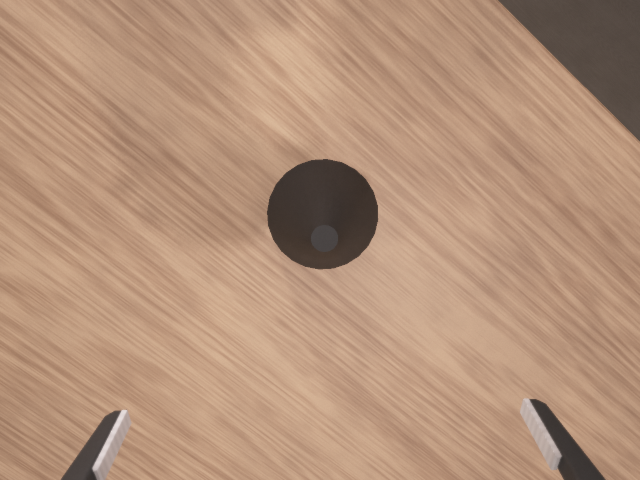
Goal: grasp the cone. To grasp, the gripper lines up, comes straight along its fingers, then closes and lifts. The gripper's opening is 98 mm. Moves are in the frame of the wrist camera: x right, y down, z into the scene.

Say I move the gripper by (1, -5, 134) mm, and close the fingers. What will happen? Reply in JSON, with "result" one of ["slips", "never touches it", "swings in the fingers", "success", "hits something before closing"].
{"result": "never touches it"}
